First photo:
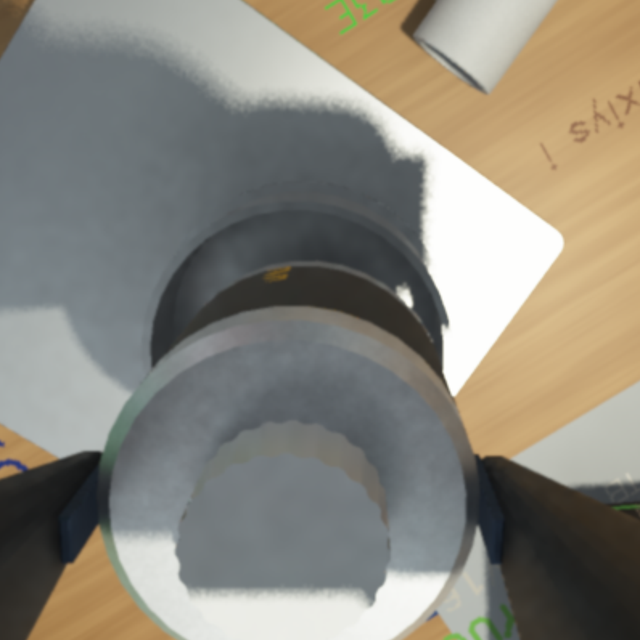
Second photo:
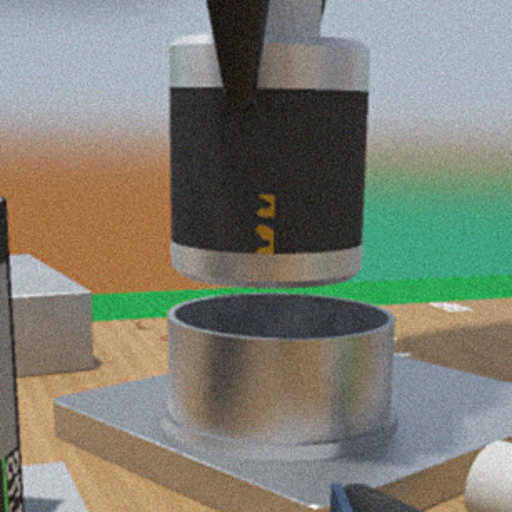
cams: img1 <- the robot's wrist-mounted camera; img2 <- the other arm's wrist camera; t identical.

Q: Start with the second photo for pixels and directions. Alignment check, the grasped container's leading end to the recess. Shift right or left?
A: right

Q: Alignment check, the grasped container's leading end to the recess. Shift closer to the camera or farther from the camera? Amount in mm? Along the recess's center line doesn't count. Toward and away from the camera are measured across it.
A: farther, 1 mm

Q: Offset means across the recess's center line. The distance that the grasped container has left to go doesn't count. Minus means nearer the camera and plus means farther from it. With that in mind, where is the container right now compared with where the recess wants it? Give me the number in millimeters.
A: -1 mm
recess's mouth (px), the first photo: [299, 357]
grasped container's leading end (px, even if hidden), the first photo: [309, 391]
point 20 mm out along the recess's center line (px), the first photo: [293, 385]
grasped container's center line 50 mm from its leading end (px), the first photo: [292, 496]
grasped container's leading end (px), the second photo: [266, 273]
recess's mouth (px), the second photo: [281, 314]
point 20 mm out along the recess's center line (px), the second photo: [283, 235]
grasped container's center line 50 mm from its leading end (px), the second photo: [269, 63]
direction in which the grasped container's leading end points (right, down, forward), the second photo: [-0.02, 0.96, 0.29]
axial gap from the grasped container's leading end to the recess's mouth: 11 mm
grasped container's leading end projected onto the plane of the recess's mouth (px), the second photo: [265, 314]
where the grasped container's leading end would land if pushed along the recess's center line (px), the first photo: [311, 376]

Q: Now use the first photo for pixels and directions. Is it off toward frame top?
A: No

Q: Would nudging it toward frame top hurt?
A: No
